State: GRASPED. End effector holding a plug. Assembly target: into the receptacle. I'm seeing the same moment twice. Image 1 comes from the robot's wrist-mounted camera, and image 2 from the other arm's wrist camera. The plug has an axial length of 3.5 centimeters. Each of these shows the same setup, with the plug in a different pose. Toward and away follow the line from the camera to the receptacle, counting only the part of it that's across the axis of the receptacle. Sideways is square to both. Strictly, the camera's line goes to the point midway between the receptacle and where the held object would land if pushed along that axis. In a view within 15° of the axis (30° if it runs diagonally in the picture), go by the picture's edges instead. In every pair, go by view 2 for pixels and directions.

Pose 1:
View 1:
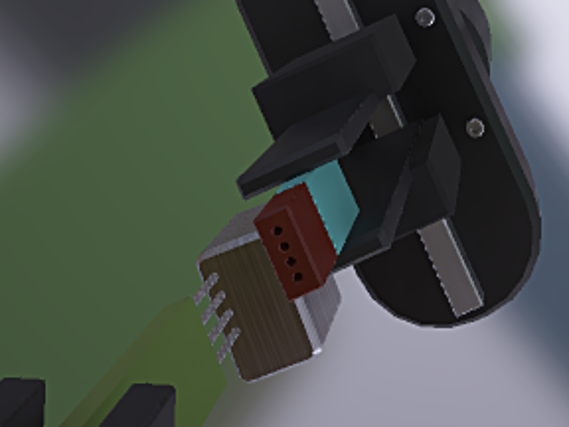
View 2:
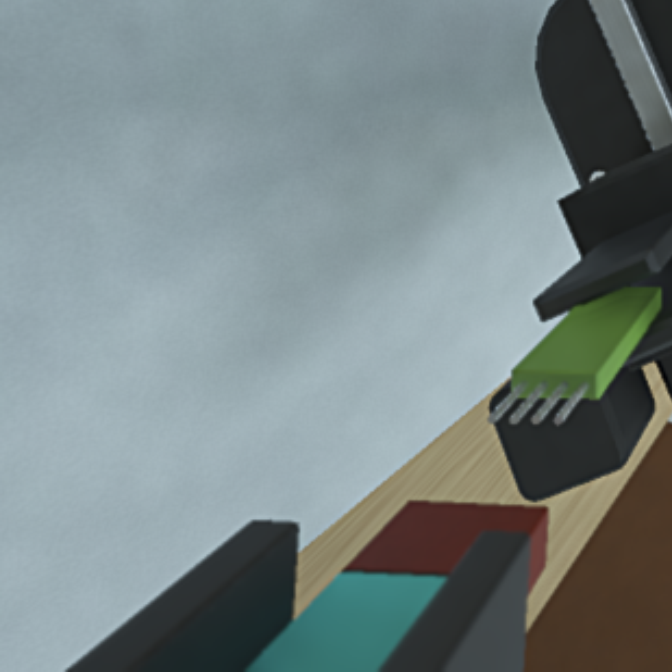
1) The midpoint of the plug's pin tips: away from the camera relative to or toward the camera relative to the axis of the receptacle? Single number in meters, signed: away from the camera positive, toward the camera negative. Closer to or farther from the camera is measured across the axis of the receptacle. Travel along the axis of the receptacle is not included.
-0.0017
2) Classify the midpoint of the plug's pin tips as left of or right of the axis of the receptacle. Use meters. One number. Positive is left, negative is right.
+0.0036
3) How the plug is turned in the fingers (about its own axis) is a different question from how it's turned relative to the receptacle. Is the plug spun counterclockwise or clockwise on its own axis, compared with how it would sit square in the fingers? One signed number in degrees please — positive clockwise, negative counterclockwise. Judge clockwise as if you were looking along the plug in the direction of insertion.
-25
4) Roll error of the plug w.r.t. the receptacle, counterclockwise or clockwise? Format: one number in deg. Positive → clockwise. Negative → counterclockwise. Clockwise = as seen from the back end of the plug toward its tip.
+2

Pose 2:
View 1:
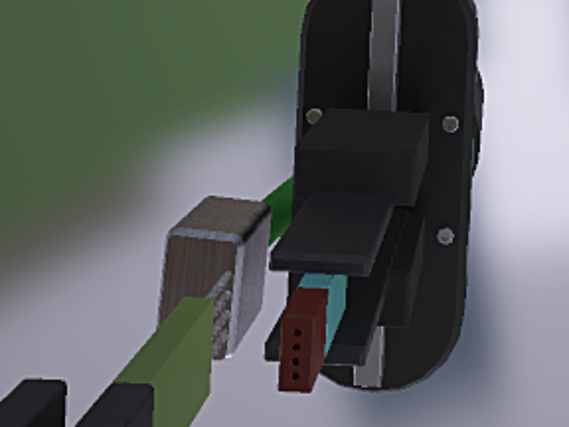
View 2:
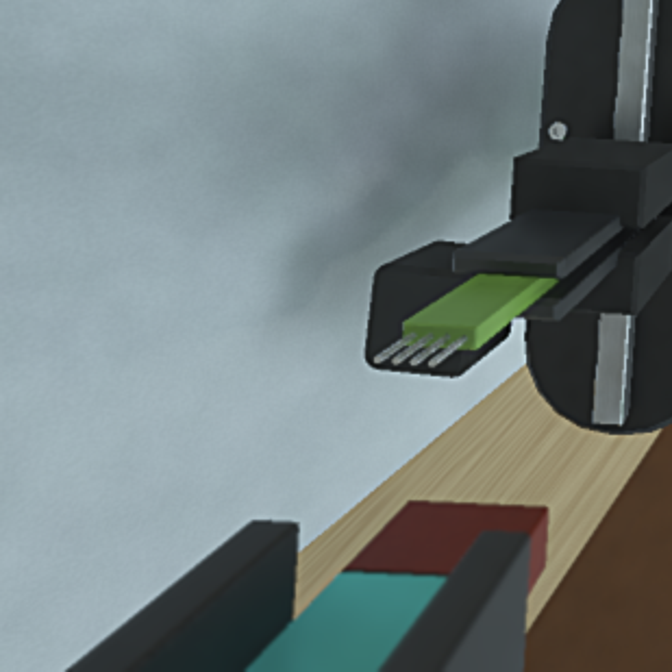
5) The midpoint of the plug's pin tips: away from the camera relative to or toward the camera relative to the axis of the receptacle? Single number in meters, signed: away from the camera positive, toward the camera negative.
+0.0176
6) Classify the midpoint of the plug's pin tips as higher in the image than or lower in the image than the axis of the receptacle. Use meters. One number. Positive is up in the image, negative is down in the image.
+0.0200
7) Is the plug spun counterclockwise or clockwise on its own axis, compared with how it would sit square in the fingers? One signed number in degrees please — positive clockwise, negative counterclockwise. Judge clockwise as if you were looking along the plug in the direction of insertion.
0
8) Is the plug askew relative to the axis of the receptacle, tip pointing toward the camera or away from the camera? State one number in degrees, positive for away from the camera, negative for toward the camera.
0
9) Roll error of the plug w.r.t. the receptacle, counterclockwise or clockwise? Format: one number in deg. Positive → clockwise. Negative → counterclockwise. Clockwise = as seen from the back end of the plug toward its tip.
-1

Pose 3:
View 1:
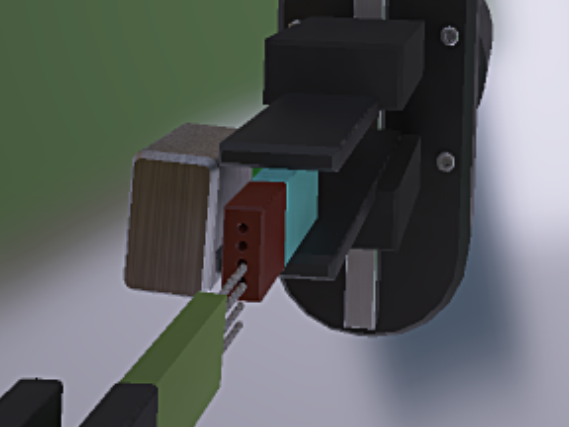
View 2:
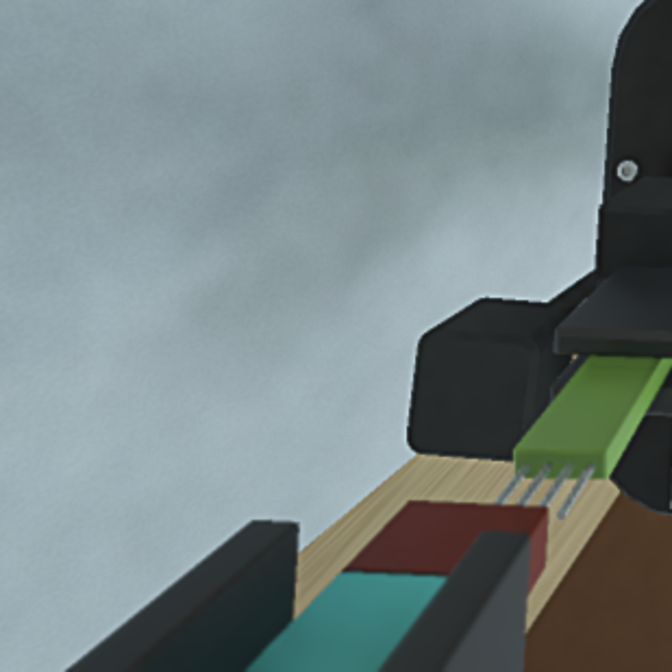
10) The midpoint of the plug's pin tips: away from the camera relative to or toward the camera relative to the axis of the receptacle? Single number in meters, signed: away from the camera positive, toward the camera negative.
+0.0019
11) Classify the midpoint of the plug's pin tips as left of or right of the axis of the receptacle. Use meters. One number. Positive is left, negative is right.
-0.0029
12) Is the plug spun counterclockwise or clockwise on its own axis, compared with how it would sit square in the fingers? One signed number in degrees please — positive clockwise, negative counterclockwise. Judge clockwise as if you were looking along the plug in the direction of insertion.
+3
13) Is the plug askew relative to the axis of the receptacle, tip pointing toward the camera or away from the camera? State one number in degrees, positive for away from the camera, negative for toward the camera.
+2
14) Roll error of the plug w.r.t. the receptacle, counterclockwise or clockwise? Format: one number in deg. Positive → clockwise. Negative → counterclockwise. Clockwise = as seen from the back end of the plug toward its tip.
+3

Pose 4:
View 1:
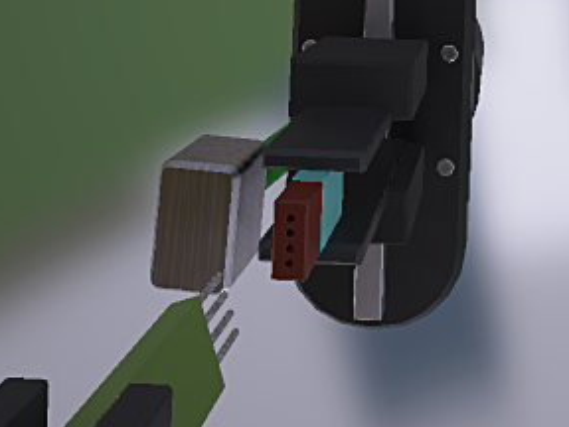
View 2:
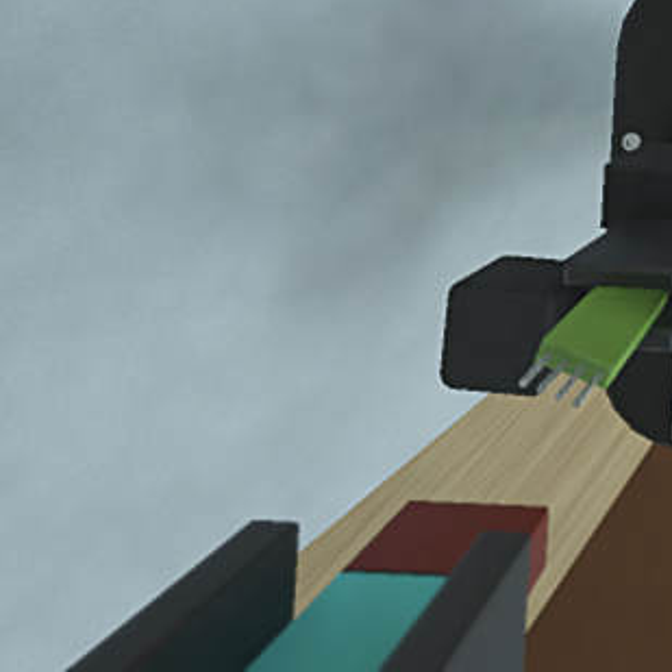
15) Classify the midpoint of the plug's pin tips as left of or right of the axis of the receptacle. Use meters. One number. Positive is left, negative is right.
+0.0035
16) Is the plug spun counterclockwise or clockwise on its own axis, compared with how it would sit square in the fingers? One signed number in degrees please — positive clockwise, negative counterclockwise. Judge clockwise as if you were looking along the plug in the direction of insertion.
-19
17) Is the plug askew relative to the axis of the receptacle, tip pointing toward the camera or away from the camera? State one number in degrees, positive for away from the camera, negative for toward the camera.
0
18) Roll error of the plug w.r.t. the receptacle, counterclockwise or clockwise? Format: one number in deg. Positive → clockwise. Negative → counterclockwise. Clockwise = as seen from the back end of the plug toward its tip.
-19

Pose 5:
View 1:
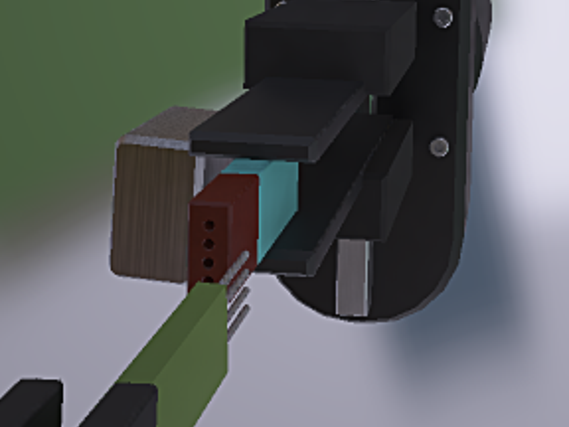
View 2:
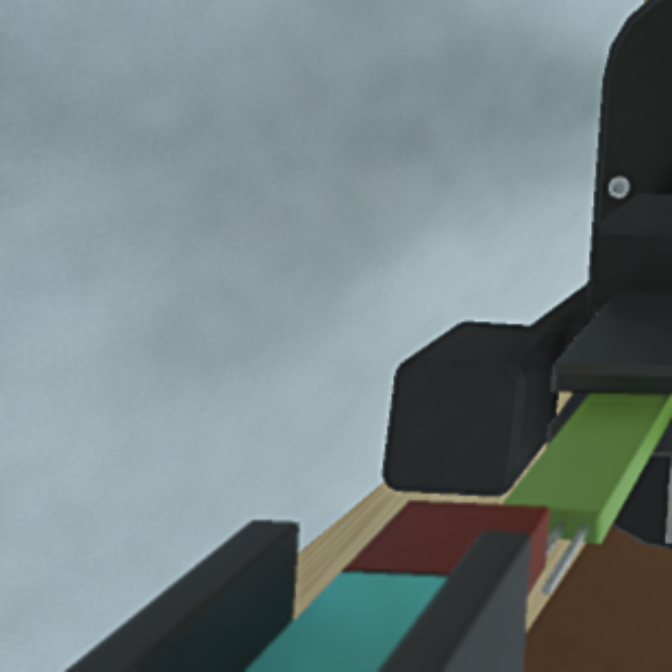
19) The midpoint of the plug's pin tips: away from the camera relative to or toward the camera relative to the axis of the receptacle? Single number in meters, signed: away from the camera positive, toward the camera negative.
+0.0031
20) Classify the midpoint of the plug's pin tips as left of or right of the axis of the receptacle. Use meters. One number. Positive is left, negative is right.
-0.0054
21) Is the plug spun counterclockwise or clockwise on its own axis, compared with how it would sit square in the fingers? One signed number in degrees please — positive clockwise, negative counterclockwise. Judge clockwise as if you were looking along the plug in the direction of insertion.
0
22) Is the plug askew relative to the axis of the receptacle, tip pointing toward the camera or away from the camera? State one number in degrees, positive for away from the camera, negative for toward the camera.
+5
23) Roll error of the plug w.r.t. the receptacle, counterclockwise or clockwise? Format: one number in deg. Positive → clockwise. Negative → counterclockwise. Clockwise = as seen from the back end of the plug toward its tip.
0

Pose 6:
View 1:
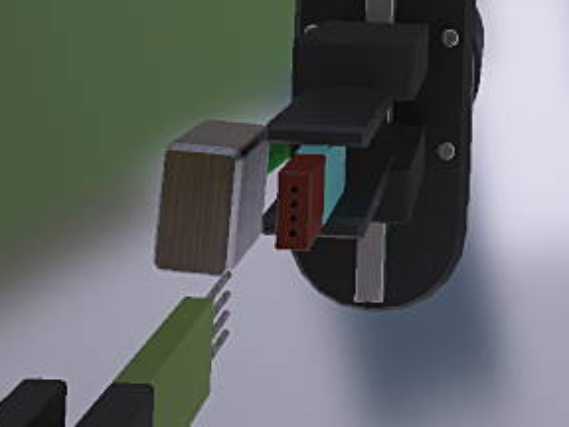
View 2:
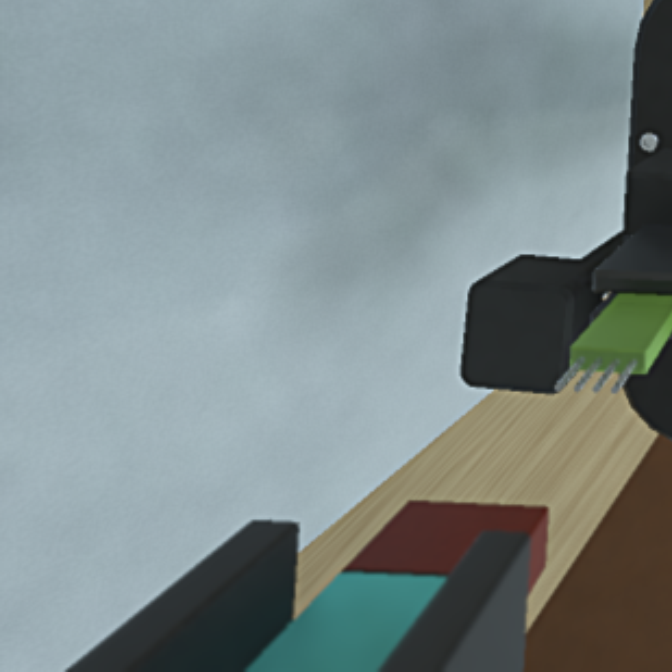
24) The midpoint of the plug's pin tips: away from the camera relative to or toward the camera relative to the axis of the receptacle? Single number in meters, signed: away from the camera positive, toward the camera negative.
0.0000
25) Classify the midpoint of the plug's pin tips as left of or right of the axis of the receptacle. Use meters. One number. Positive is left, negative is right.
0.0000
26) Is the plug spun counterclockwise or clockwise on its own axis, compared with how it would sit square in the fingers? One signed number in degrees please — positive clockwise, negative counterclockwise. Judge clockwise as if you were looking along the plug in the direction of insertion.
0
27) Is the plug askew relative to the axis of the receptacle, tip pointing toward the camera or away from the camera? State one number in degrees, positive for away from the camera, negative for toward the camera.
0
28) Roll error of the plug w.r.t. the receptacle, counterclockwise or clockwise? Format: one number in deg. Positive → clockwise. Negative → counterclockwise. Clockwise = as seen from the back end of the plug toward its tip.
0
